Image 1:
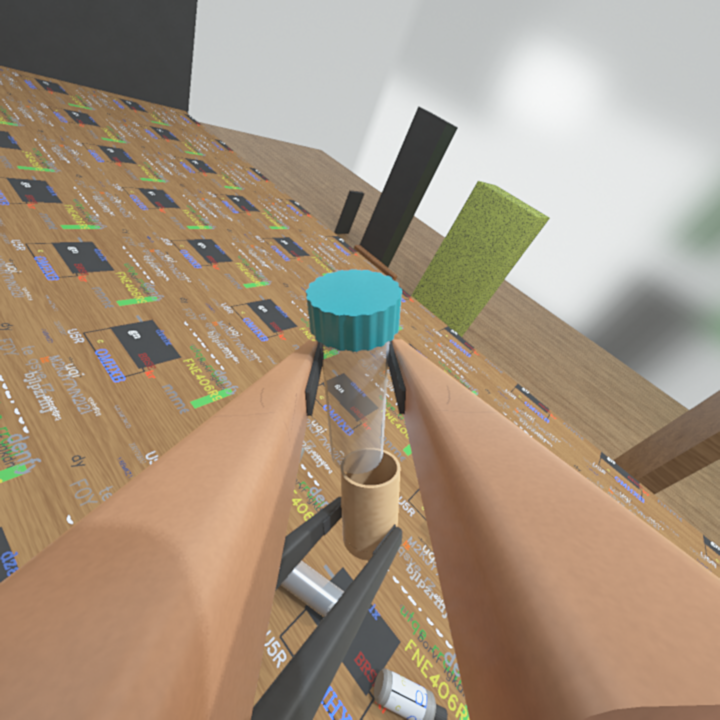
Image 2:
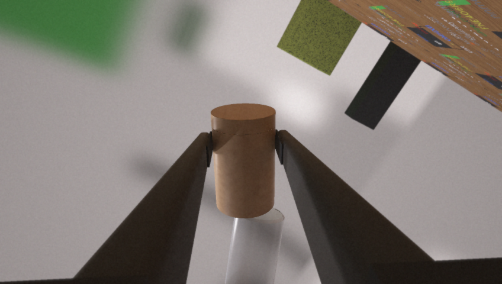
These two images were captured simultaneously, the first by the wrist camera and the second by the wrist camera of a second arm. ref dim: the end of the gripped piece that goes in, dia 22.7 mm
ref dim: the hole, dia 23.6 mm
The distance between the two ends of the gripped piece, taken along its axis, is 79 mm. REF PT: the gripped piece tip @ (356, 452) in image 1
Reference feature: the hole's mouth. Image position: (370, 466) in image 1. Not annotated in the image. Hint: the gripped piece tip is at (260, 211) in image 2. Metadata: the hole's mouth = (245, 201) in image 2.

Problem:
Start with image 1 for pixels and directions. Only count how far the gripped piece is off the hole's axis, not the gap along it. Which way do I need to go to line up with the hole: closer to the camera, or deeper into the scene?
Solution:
Closer to the camera.
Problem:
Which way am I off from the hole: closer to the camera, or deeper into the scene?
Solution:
Deeper into the scene.
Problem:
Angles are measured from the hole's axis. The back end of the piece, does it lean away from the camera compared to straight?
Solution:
No
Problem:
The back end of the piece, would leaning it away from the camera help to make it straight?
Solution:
Yes
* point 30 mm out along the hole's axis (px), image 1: (370, 406)
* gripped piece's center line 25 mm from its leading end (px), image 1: (356, 413)
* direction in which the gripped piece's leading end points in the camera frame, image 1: [0.01, 0.77, 0.64]
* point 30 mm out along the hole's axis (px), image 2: (246, 254)
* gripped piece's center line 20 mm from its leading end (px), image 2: (253, 252)
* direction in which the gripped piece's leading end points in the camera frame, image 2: [0.14, -0.98, -0.11]
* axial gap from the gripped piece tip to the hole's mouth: 5 mm
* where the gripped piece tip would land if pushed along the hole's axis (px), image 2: (260, 201)
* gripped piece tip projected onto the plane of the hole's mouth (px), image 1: (356, 461)
